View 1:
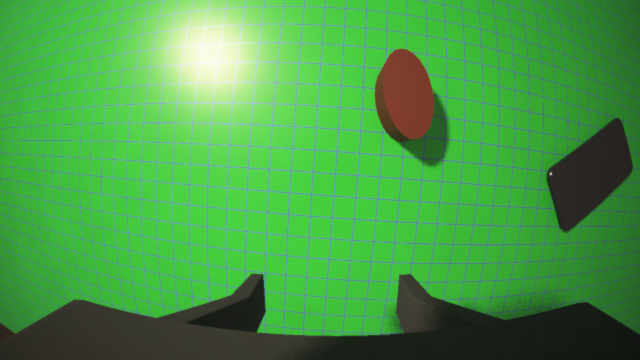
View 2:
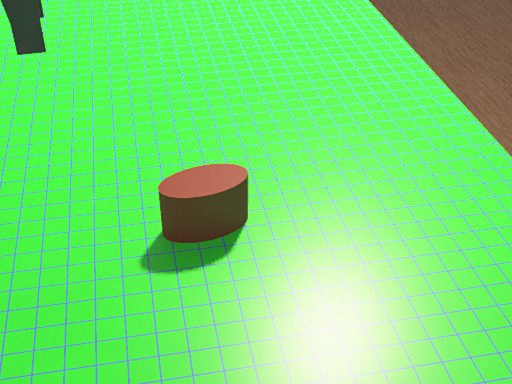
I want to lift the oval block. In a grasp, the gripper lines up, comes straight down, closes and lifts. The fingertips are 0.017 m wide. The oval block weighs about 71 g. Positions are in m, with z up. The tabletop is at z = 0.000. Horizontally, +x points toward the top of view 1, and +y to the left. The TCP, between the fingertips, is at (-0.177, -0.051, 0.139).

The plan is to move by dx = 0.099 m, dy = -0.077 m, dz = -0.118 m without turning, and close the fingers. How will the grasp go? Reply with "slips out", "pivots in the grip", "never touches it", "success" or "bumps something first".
bumps something first

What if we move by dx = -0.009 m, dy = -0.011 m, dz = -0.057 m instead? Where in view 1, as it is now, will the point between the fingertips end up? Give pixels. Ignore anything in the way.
(350, 266)

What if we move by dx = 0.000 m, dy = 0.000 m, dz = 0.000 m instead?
(331, 295)
